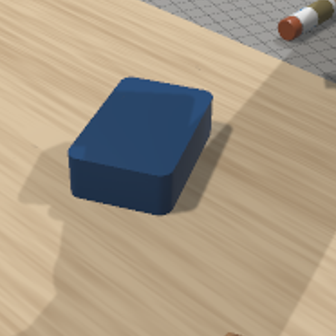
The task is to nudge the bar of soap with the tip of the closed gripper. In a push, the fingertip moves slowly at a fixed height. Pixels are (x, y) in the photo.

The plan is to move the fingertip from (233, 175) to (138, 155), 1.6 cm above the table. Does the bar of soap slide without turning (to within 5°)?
No.
